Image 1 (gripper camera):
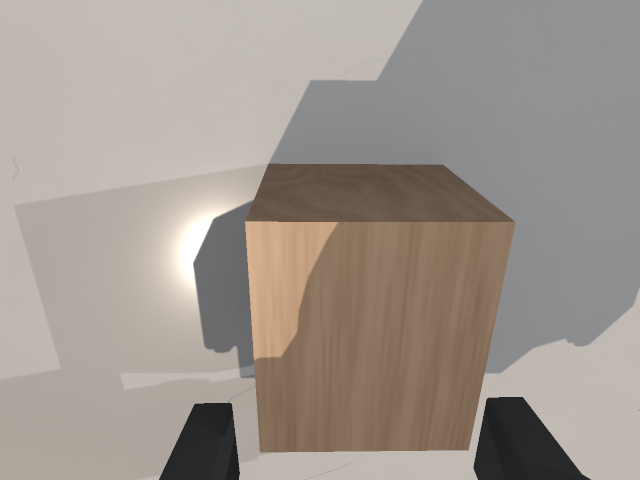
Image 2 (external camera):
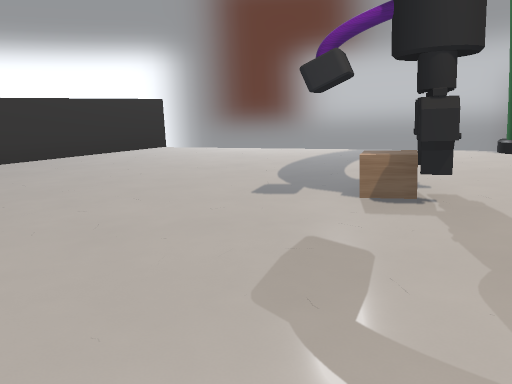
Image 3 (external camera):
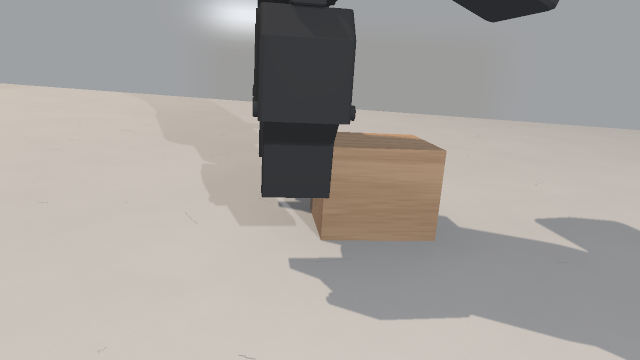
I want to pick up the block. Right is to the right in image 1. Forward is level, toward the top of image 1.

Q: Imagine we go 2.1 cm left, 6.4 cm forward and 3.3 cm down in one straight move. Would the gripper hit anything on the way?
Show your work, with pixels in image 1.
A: Path of the gripper's tip: [358, 437] to [267, 137]
Height above the table: 2.3 cm to -1.0 cm
After 3.1 cm, a finger hits the block at [491, 339].
Answer: Yes.
